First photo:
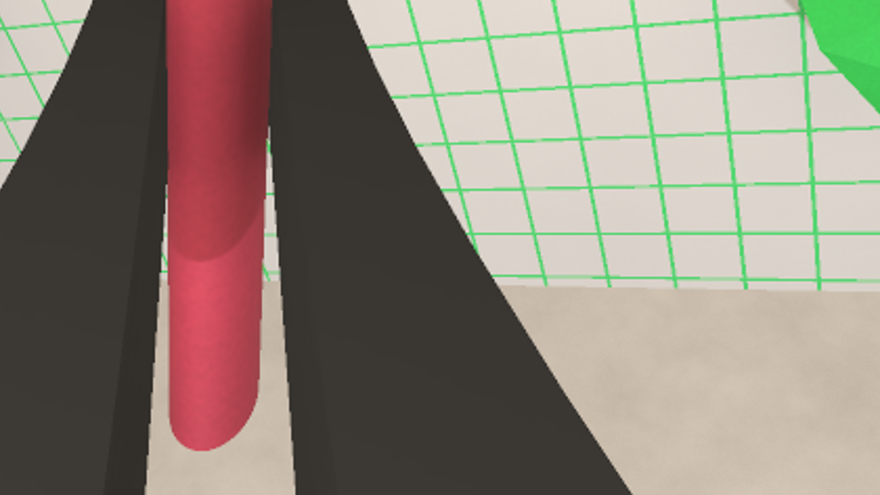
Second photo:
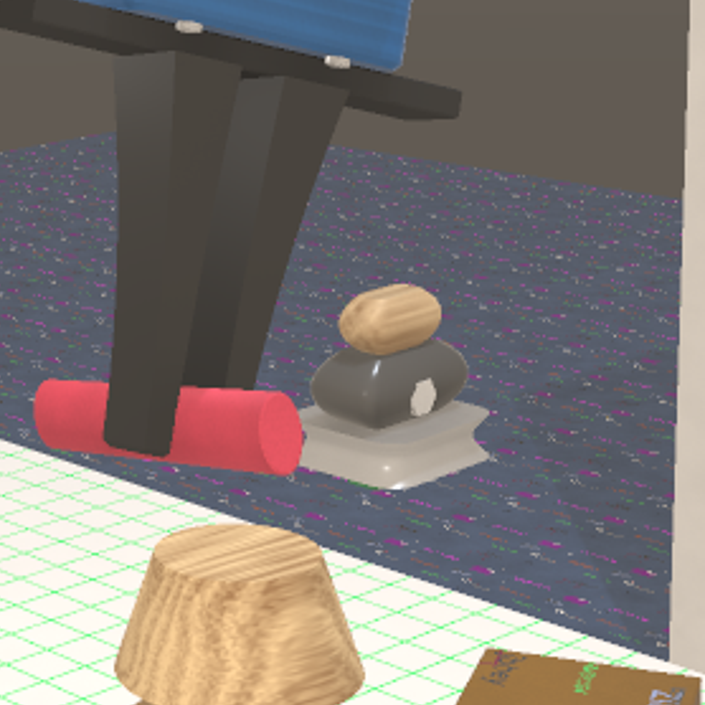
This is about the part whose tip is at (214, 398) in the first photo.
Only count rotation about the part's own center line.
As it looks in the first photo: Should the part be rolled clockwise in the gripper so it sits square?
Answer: no
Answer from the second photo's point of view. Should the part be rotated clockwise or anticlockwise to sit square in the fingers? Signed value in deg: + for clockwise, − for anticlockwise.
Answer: 16
